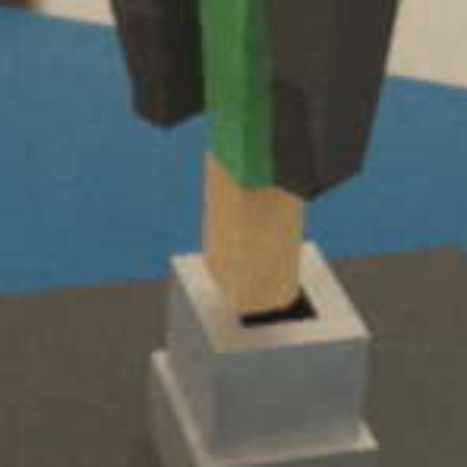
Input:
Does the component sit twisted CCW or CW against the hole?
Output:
It sits twisted 6° CCW.

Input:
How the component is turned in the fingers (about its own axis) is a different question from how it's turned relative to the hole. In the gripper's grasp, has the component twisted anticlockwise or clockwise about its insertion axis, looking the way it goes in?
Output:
Clockwise

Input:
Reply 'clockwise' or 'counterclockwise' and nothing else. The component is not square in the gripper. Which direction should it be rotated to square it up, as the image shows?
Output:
counterclockwise

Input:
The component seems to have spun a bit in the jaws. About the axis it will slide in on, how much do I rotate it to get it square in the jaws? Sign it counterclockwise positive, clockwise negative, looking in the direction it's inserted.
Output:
24°

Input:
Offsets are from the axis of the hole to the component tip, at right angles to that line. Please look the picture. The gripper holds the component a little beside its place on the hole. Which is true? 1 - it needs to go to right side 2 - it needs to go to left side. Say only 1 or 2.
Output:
1

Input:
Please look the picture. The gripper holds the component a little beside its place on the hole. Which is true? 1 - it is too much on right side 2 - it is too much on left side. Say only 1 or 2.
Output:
2

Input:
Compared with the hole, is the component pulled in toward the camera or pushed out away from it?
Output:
Pulled in
